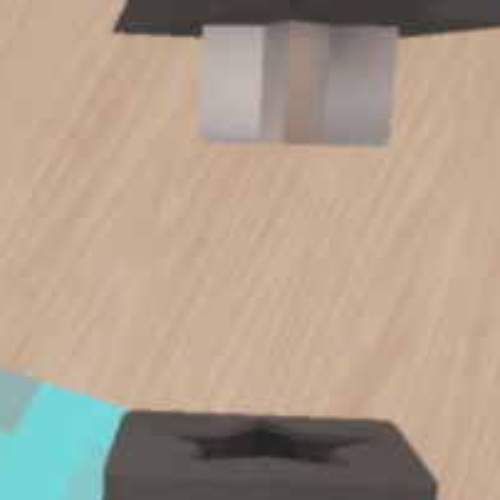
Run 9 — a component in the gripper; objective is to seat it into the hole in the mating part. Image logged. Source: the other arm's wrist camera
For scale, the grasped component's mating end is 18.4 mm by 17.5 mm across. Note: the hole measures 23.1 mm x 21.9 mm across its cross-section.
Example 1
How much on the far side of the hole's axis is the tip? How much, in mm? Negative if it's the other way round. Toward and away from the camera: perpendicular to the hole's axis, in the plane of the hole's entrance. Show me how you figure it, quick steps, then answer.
Tip at x=296, y=144, hole at x=264, y=441
Gap along the axis ≈ 29.5 mm
Pushed straight in, it lands at x=277, y=439
Its miss has a component of 3.0 px away from the camera
Scale that way ≈ 1.87 px/mm
Offset = 3.0 / 1.87 = 1.6 mm
Answer: +1.6
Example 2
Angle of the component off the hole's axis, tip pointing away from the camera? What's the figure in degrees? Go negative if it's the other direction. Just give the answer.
+1
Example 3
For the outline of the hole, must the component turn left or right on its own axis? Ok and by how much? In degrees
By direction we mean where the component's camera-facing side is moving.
left, 25°
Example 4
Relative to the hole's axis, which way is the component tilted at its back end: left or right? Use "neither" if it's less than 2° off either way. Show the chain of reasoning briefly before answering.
Tip at x=296, y=144
10 mm back along its center line: x=303, y=35
If it were straight, that would be at x=303, y=35
The difference has a component of 0.4 px left
At about 10.47 px/mm, that's 0.4 / 10.47 = 0.0 mm
Its back end leans asin(0.0 / 10) = 0° that way
Answer: neither
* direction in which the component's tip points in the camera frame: [-0.02, 0.95, 0.32]
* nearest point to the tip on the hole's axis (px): x=282, y=144
